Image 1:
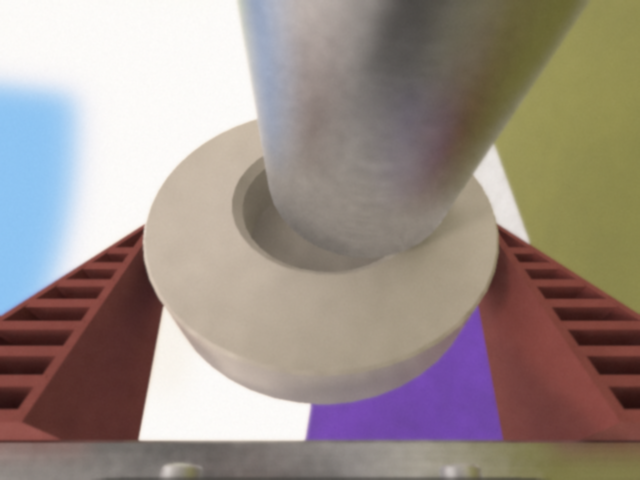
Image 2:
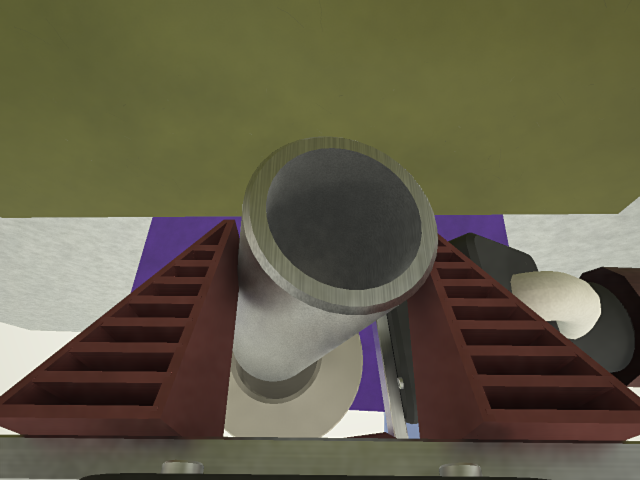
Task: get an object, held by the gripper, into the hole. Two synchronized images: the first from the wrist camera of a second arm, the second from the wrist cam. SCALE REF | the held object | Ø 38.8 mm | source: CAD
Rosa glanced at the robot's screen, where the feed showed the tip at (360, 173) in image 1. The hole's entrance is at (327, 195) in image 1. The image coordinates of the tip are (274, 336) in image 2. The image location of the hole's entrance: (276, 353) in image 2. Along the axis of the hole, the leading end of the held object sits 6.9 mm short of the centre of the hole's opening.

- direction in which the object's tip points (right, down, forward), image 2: [-0.23, 0.44, 0.87]
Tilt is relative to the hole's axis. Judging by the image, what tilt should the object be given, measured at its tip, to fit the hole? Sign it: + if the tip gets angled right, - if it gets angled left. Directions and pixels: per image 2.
13.3°
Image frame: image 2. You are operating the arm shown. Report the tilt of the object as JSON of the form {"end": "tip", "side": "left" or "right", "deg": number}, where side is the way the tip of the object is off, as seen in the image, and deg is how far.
{"end": "tip", "side": "left", "deg": 13.3}
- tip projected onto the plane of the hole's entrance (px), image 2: (276, 338)
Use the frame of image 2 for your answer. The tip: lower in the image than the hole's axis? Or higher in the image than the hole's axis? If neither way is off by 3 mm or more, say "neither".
higher
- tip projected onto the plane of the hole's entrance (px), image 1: (357, 196)
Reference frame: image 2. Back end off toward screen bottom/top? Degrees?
Toward screen top, 3.0°
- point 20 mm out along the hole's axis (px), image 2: (270, 347)
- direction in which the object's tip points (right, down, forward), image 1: [-0.03, 0.44, 0.90]
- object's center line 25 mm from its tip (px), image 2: (282, 323)
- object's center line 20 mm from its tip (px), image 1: (375, 100)
